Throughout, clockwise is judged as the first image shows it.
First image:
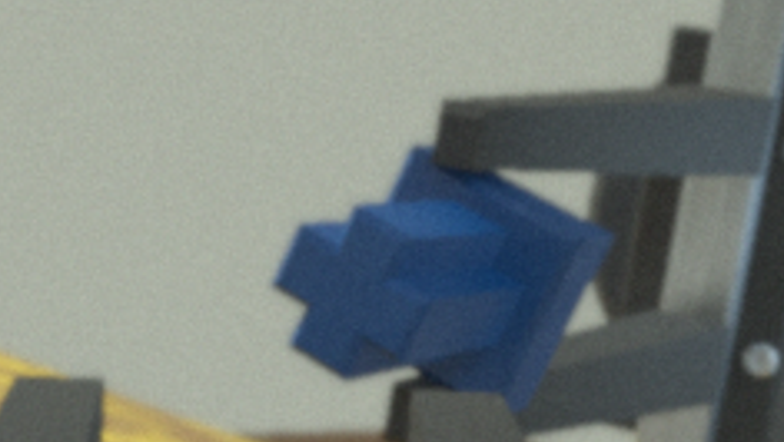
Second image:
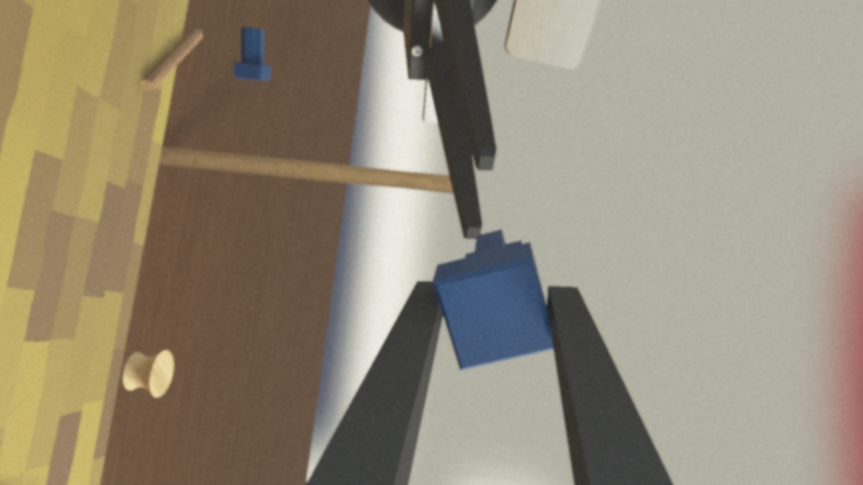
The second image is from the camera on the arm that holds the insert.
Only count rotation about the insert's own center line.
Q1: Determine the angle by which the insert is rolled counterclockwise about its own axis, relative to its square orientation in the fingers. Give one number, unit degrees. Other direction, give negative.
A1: -17
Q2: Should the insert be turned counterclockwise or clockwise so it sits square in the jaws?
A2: Counterclockwise
